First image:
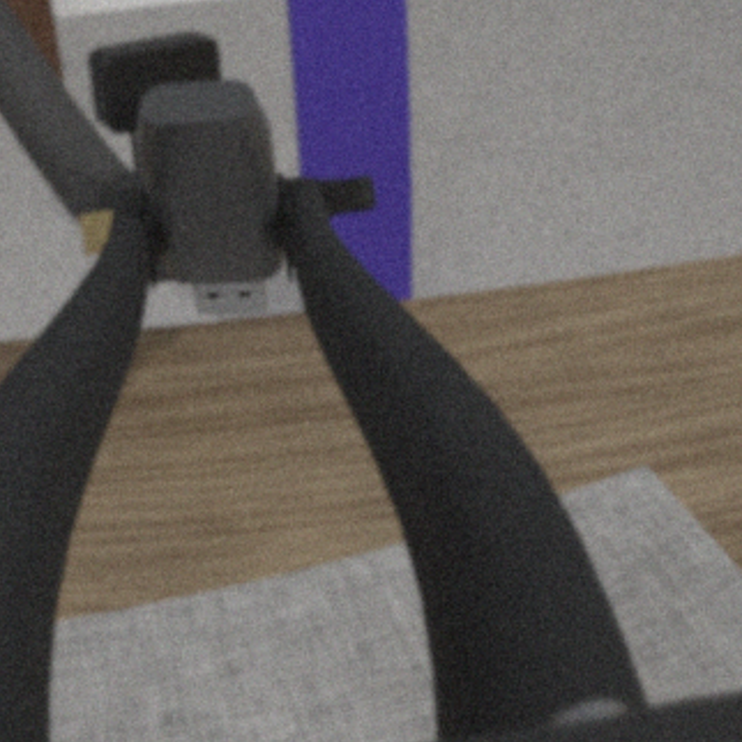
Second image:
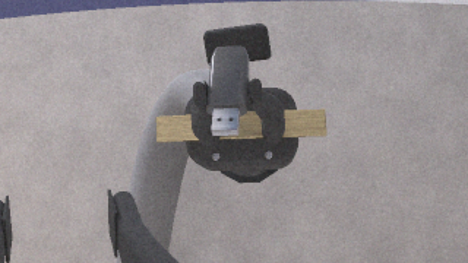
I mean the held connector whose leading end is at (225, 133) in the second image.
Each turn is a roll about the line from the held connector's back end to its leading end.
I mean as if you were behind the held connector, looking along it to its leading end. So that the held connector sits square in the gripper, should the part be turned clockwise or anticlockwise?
anticlockwise
